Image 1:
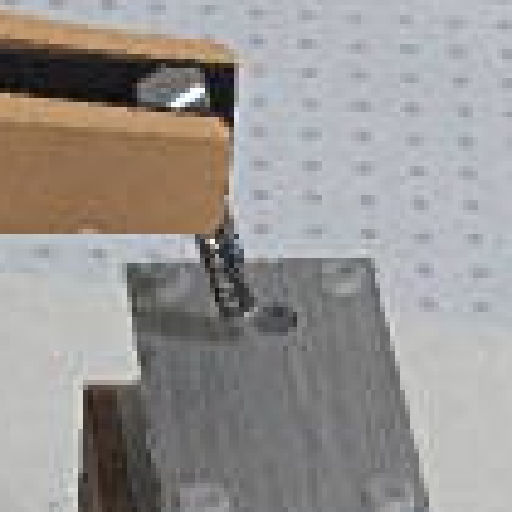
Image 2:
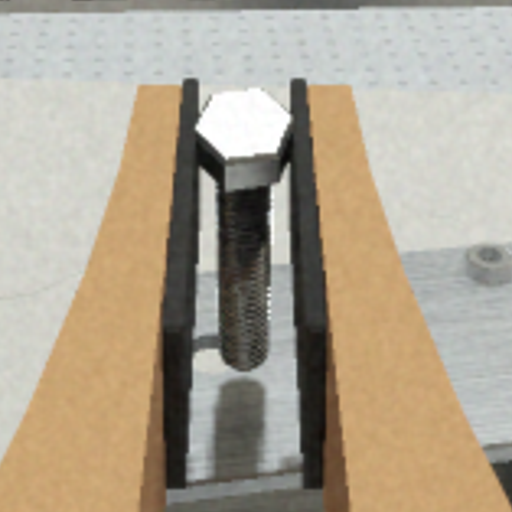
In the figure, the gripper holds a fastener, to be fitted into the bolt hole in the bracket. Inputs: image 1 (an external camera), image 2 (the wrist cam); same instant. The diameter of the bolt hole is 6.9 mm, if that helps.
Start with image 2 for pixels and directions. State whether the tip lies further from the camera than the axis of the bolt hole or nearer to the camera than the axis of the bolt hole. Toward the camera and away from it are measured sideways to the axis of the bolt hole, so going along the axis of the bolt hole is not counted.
Nearer
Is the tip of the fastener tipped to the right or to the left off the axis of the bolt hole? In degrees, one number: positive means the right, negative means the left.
1
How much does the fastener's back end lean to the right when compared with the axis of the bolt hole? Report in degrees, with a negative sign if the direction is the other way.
-1
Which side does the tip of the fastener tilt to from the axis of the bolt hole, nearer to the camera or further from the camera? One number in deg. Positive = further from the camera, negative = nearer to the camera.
18
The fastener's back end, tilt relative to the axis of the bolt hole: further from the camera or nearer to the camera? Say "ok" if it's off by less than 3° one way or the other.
Nearer
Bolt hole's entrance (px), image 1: (273, 319)
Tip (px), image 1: (238, 307)
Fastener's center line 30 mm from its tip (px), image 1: (184, 137)
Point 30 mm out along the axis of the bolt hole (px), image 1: (289, 150)
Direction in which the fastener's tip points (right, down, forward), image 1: [0.24, 0.81, 0.54]
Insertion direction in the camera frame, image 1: [-0.07, 0.81, 0.57]
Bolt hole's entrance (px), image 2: (213, 352)
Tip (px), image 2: (243, 350)
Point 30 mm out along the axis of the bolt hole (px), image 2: (215, 132)
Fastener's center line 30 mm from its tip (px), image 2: (243, 180)
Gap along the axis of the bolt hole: 4.5 mm
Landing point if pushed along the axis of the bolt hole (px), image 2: (243, 382)
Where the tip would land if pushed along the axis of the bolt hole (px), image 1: (236, 332)
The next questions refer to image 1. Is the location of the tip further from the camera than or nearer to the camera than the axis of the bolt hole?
Nearer
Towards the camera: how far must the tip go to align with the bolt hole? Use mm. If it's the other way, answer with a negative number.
-3.7
